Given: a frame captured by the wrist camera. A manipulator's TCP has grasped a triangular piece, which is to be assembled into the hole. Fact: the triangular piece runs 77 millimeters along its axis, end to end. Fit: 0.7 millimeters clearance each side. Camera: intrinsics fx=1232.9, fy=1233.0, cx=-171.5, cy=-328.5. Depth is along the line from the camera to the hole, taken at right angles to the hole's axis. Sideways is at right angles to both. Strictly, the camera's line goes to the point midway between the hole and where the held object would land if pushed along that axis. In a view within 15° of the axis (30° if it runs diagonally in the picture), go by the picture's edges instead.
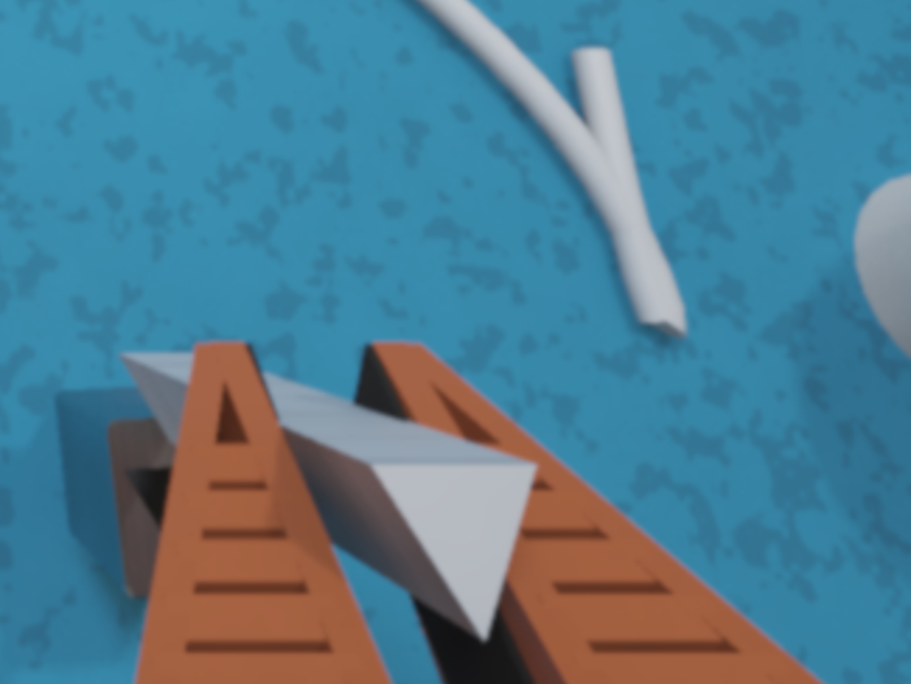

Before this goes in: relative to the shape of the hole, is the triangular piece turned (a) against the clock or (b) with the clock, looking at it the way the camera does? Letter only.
b
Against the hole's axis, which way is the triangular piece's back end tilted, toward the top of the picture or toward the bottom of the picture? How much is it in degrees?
Down, 1°
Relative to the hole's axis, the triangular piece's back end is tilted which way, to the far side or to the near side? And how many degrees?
Near side, 1°
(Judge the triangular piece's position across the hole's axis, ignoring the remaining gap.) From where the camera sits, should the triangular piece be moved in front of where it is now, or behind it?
behind
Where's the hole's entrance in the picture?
(182, 504)
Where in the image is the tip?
(164, 381)
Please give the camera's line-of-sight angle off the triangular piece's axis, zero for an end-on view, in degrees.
14°
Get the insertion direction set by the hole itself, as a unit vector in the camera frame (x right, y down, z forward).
[-0.03, 0.42, 0.91]
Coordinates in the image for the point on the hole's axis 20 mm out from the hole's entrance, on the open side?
(239, 542)
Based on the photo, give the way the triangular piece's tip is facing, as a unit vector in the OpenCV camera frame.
[0.00, 0.41, 0.91]
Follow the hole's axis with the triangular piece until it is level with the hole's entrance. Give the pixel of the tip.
(161, 380)
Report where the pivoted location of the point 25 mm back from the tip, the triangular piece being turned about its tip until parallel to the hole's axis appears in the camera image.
(231, 407)
